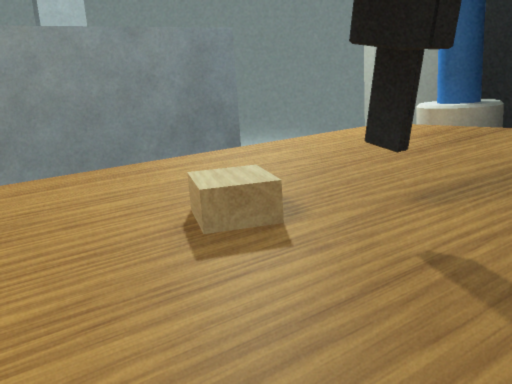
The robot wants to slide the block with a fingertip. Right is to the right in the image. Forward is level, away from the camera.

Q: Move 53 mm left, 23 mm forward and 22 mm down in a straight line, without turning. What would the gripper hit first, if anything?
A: The block
